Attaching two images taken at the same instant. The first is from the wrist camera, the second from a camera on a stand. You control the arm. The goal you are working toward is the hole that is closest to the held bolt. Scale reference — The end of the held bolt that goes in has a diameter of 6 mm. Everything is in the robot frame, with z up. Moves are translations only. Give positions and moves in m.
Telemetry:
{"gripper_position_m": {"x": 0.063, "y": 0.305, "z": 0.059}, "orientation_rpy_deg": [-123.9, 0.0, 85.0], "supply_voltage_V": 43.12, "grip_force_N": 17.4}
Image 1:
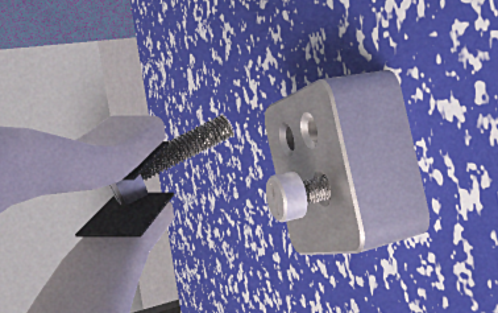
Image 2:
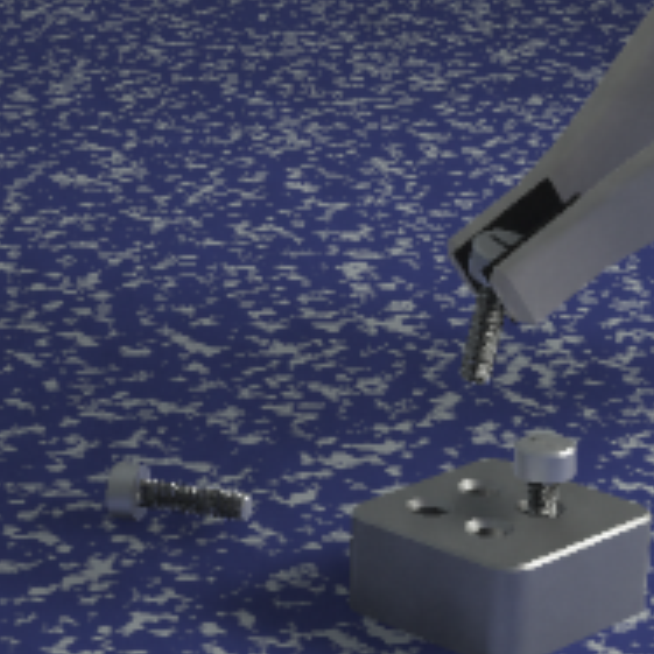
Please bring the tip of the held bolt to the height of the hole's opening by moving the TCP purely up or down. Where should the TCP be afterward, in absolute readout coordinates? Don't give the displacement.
{"x": 0.063, "y": 0.305, "z": 0.038}
